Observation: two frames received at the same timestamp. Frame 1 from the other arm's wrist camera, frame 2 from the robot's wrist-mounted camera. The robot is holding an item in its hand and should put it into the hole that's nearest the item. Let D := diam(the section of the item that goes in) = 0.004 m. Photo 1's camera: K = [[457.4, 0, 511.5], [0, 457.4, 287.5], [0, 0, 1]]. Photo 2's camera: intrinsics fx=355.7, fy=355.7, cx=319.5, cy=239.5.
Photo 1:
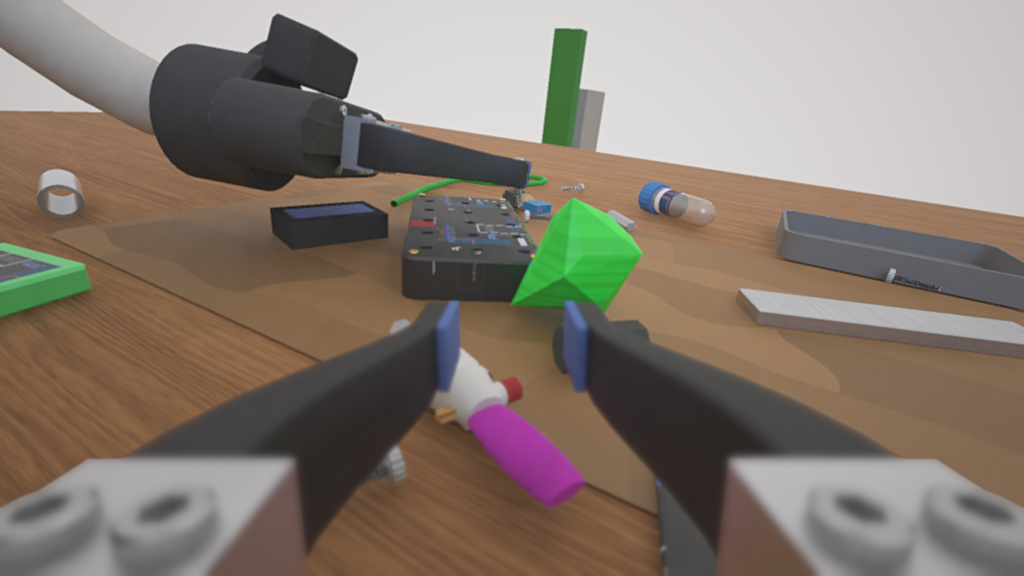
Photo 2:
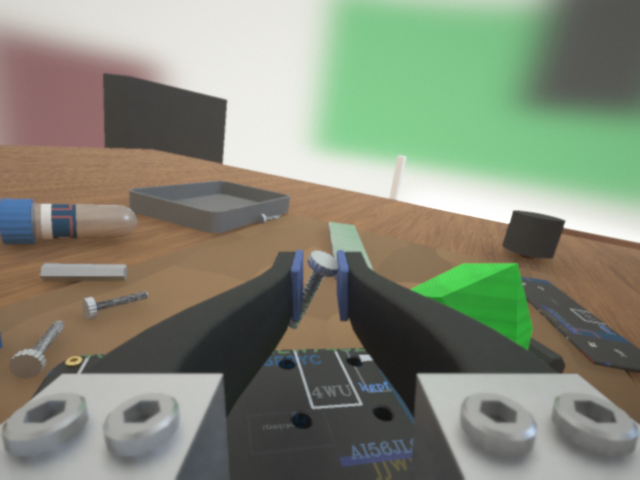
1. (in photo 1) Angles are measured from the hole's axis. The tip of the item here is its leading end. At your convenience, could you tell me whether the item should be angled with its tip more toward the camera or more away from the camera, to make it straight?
Toward
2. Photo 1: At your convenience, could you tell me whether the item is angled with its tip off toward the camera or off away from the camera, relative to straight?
Away
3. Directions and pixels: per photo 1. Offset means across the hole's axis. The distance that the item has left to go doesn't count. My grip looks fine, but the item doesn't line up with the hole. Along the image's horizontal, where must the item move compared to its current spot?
To the left of it.
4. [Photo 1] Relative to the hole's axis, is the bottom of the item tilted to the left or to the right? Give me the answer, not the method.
right
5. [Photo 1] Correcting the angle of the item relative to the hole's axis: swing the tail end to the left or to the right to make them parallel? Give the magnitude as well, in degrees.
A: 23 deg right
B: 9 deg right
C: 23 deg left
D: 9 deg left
B
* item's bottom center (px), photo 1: (518, 205)
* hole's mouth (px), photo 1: (510, 224)
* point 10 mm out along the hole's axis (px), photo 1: (512, 207)
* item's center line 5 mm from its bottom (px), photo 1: (518, 197)
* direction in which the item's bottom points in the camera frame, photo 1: [0.07, 0.78, 0.62]
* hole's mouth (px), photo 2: (287, 363)
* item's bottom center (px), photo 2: (291, 325)
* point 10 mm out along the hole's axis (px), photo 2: (290, 336)
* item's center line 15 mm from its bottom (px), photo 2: (310, 289)
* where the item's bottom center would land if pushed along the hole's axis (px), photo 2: (287, 356)
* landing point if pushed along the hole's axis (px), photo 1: (516, 225)
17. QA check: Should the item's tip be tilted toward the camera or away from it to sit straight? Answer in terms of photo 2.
The tip should be tilted 8° toward the camera.
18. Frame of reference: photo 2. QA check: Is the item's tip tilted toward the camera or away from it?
The tip is tilted 8° away from the camera.
